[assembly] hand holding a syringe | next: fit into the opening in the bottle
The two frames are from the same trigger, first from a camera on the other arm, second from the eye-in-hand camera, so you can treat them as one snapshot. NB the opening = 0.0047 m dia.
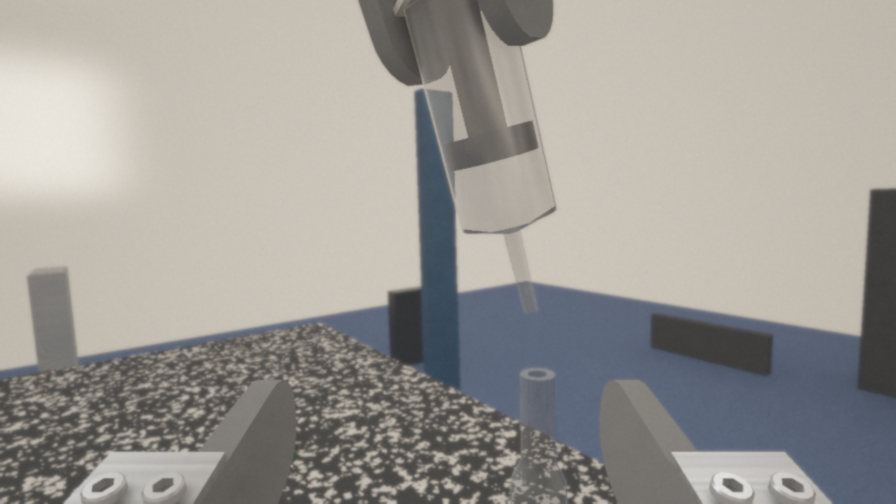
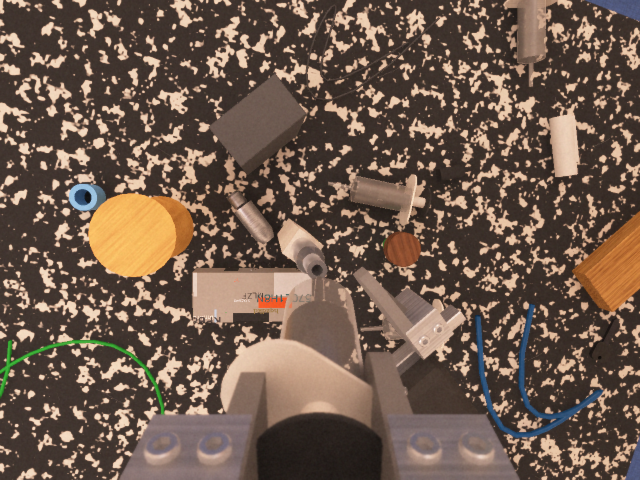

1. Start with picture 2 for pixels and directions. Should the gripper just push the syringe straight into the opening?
Not yet. Swing the syringe's rear end 7 deg right and 13 deg up in the image, pivoting on its tip. Shift the syringe 1.0 mm right and 1.1 mm up in the image. Then slide it straight in.

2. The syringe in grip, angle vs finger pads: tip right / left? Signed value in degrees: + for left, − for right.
0

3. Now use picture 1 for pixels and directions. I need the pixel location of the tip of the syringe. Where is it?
[531, 310]

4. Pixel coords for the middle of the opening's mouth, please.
[537, 373]

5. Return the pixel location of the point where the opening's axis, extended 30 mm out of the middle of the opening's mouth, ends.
[536, 251]

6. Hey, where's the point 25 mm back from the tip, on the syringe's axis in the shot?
[506, 209]

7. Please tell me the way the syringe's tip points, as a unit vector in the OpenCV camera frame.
[0.26, 0.94, 0.20]

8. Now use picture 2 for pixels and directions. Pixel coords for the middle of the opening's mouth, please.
[317, 270]

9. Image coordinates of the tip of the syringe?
[319, 280]

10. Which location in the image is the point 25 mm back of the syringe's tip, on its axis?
[319, 312]

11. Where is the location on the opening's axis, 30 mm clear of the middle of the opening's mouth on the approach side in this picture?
[327, 284]

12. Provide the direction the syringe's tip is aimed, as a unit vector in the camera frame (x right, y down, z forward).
[0.00, -0.32, 0.95]

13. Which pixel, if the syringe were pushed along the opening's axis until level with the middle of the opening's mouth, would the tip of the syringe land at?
[314, 273]

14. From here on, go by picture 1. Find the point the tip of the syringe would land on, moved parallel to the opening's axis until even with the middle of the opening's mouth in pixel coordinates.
[531, 374]

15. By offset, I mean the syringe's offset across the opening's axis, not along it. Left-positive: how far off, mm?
1.4 mm

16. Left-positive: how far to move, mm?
-1.4 mm
